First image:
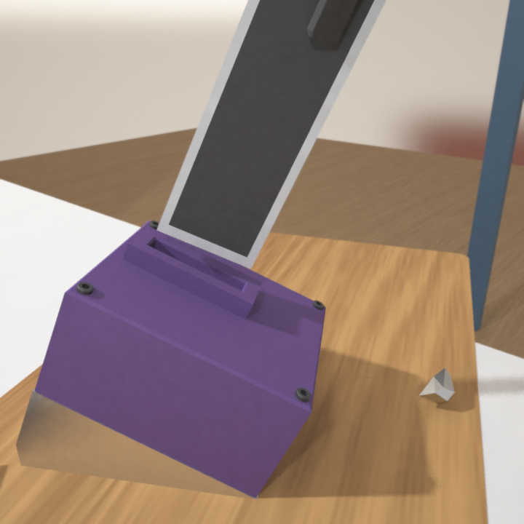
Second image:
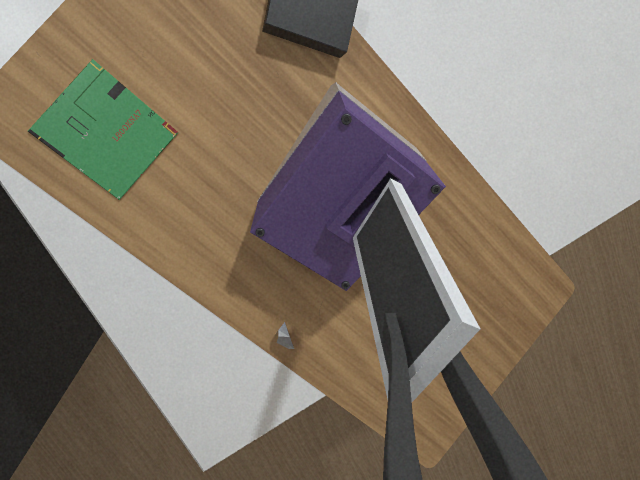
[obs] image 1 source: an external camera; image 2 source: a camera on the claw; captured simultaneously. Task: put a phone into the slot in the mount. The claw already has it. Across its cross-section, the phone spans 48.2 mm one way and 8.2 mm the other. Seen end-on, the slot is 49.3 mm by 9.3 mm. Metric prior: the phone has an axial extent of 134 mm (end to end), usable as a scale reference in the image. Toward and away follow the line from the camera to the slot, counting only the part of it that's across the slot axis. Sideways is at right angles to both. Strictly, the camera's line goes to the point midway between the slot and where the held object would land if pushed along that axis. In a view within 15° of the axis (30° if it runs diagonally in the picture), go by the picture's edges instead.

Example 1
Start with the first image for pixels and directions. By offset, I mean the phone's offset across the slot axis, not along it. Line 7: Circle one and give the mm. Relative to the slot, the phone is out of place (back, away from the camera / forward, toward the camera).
Back, away from the camera, 4 mm
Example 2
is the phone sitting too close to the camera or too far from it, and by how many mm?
too far from the camera, 4 mm
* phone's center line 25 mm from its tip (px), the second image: (382, 230)
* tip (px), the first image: (205, 246)
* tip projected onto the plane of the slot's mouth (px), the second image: (374, 206)
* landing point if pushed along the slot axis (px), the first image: (199, 260)
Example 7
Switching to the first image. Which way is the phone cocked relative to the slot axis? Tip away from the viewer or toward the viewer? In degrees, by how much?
1 degree toward
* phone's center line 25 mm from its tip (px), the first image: (225, 201)
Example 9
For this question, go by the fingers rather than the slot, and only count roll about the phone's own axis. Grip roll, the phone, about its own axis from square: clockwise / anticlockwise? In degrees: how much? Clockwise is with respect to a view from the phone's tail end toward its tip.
27 degrees clockwise
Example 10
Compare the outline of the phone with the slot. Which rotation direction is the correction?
Clockwise
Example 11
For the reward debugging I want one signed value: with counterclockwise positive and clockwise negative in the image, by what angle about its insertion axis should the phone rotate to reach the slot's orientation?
-10°
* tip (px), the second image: (376, 211)
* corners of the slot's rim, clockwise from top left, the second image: (388, 172), (399, 180), (352, 233), (341, 226)
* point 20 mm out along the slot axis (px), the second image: (374, 217)
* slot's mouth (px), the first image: (198, 263)
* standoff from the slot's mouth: 8 mm
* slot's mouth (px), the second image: (369, 204)
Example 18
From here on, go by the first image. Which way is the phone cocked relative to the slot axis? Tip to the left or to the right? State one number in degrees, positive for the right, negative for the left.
-1
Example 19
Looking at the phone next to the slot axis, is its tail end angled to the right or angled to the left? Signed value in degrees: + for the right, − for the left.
1
